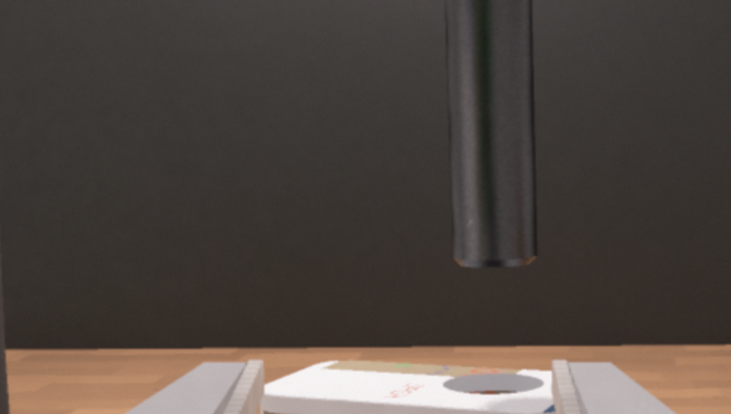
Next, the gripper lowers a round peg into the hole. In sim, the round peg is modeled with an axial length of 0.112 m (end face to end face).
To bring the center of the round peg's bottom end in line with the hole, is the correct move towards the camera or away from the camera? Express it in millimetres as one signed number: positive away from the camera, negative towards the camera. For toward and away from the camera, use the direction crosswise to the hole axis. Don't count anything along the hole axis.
-0.3

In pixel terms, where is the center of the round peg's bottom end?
(495, 263)

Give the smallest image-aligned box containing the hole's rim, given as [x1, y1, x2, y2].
[442, 373, 544, 394]

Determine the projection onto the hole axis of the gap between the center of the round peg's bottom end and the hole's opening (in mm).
31.0 mm

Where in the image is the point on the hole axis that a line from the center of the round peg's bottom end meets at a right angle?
(491, 264)

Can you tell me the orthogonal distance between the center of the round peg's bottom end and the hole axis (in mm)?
1.0 mm
